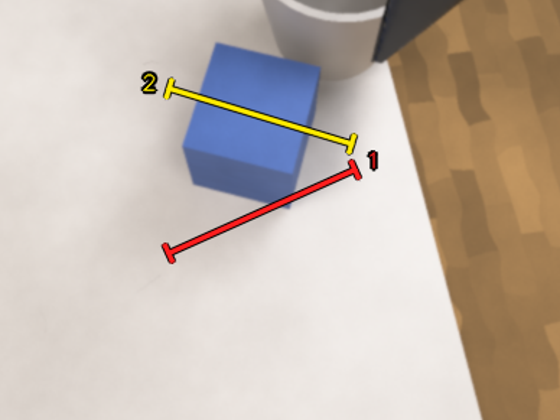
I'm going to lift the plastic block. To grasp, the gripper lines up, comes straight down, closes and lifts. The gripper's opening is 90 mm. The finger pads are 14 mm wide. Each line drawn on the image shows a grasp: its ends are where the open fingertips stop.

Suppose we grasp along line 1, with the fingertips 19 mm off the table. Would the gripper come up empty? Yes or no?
Yes
